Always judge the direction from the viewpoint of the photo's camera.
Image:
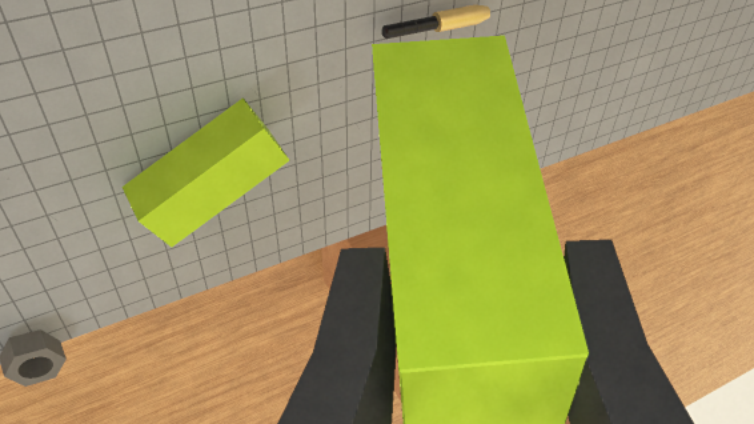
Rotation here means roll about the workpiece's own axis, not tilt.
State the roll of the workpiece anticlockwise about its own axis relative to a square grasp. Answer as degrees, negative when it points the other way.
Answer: -4
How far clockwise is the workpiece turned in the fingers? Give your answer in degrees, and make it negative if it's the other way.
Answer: 4
